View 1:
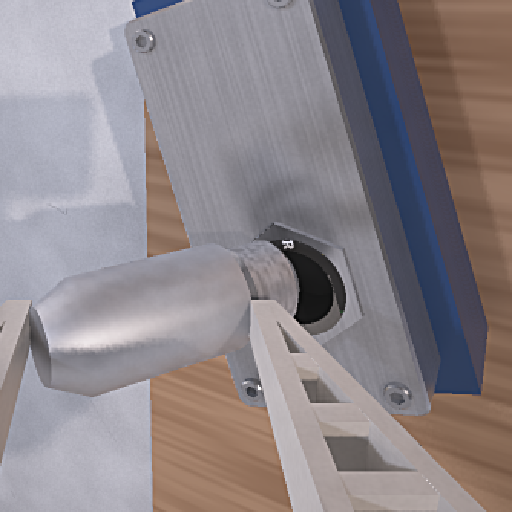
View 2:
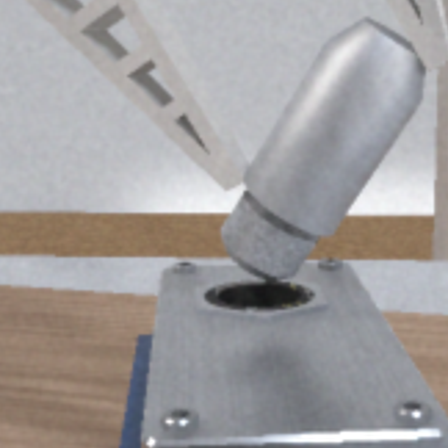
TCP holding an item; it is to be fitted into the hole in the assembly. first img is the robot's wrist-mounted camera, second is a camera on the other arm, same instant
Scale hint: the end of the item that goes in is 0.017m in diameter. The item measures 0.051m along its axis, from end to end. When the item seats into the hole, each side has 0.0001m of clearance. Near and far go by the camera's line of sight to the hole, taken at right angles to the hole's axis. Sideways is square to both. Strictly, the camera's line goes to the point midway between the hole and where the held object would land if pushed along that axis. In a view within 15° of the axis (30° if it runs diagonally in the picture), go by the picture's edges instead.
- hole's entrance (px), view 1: x=293, y=287
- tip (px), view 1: x=279, y=279
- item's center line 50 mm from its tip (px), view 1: x=42, y=345
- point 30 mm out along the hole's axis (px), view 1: x=240, y=364
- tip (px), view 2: x=252, y=261
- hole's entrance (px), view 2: x=259, y=295
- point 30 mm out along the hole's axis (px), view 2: x=257, y=147
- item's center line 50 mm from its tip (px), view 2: x=393, y=40
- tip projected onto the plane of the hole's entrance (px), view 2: x=252, y=303
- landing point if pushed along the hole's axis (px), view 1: x=293, y=261
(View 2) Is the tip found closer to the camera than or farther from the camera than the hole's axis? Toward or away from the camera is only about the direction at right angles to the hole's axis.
closer
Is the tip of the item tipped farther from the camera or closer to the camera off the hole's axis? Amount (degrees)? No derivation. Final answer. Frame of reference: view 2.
farther, 11°
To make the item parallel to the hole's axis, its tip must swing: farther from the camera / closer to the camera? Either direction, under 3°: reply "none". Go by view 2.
closer
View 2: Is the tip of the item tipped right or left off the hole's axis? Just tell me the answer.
left
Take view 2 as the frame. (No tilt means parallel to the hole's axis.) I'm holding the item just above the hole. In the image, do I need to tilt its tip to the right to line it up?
Yes
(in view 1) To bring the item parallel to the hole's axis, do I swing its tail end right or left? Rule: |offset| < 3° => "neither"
right
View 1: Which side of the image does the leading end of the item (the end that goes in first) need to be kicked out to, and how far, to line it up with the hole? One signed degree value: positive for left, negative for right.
29°
